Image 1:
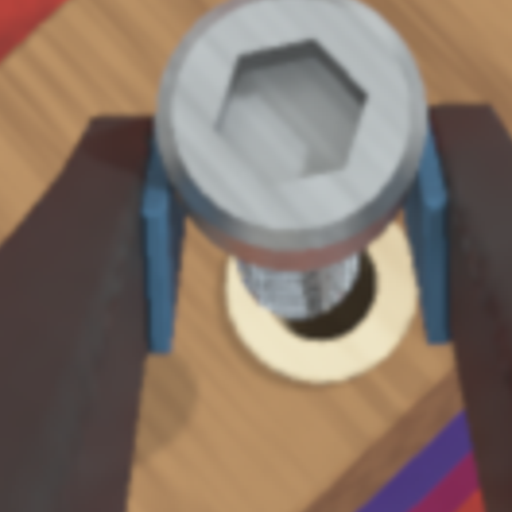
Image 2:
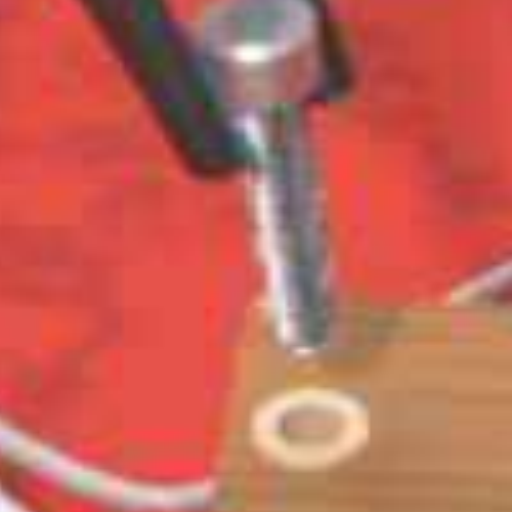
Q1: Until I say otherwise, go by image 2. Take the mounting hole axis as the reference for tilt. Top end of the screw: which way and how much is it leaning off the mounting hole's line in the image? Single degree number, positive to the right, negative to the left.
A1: -5°
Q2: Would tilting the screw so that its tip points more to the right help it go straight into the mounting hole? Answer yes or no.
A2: no
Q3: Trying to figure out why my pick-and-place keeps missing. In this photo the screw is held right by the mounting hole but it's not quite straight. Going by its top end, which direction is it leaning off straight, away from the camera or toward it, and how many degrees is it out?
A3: Toward the camera, 5°
